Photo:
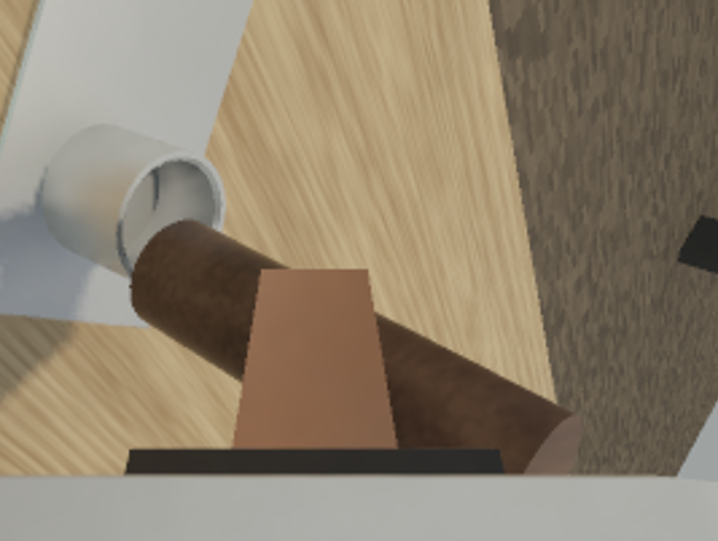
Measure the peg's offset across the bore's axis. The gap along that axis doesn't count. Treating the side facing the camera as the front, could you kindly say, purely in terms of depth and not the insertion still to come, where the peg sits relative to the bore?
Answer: In front of it

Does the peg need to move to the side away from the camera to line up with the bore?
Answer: Yes

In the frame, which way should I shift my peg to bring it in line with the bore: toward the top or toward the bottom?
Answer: top

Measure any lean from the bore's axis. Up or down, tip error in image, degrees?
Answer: Up 4°

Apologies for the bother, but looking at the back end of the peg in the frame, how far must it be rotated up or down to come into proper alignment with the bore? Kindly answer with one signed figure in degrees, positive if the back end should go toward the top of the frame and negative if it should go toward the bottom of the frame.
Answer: +4°
